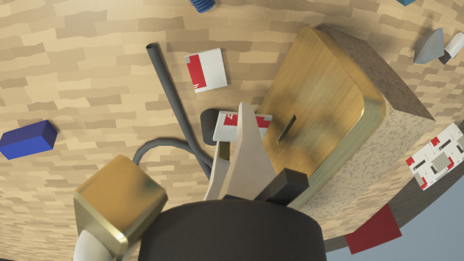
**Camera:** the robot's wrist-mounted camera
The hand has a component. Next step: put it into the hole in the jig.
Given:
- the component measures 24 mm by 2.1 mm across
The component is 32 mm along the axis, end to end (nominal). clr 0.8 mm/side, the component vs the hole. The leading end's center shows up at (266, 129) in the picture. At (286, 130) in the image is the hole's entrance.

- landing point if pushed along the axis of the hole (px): (283, 131)

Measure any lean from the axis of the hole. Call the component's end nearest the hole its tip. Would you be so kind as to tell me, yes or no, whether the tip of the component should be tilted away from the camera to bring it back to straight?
Yes

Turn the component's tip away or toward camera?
away

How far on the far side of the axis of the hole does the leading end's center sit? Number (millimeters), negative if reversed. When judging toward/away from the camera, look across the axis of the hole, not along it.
3
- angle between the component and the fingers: 82°

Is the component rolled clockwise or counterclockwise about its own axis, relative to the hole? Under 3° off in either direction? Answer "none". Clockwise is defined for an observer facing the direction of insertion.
none
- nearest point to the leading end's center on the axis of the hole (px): (268, 128)
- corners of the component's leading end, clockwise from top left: (271, 115), (272, 117), (261, 143), (260, 140)
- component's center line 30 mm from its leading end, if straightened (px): (221, 125)

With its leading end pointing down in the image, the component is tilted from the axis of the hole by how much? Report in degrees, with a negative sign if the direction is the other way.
-2
